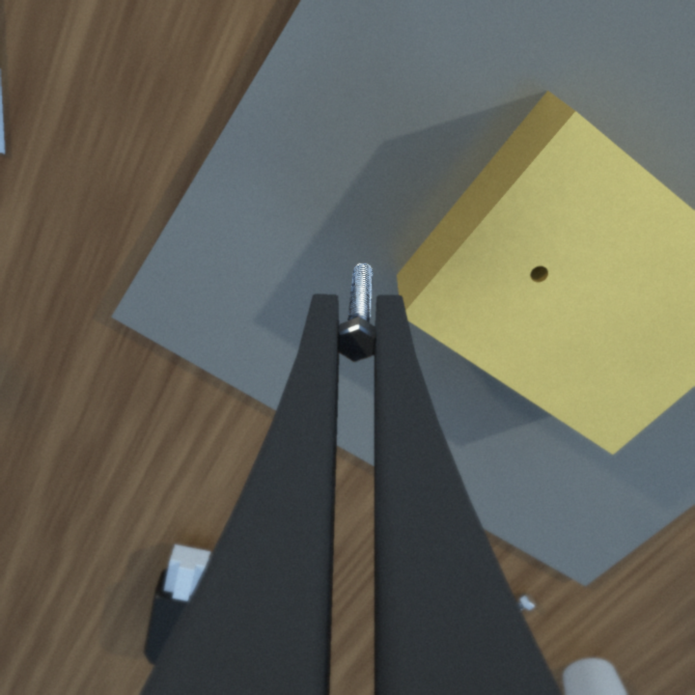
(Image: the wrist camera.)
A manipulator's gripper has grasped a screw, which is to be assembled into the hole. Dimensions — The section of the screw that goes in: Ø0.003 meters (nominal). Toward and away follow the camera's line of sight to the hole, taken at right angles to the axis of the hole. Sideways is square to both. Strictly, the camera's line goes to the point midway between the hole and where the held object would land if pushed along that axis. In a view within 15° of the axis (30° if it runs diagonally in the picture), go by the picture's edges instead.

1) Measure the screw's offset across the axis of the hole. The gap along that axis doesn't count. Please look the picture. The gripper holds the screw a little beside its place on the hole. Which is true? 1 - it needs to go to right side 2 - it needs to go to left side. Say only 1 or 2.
1

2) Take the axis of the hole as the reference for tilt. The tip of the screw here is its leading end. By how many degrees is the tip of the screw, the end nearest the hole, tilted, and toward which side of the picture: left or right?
2° to the right

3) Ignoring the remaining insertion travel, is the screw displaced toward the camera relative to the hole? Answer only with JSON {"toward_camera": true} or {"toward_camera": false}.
{"toward_camera": true}
